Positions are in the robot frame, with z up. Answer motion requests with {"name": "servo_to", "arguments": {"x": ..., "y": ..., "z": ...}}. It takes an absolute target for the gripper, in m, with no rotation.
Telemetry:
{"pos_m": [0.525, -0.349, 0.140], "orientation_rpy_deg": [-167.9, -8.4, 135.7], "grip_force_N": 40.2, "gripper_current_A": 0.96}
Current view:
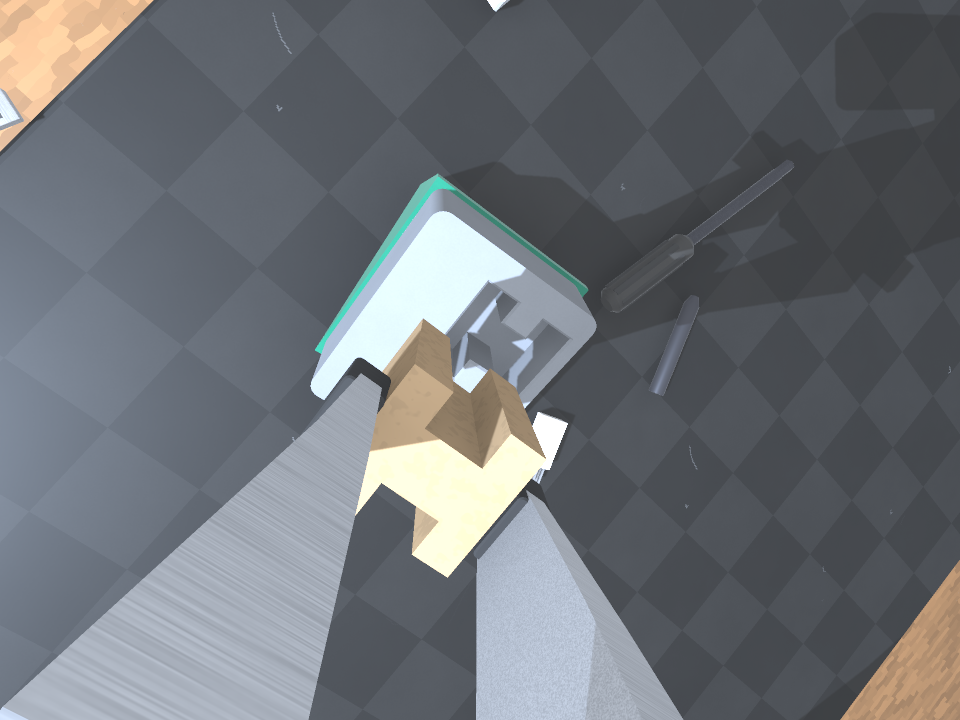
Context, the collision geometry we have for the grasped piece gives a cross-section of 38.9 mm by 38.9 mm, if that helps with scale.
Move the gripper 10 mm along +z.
{"name": "servo_to", "arguments": {"x": 0.525, "y": -0.349, "z": 0.150}}
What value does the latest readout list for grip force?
40.2 N
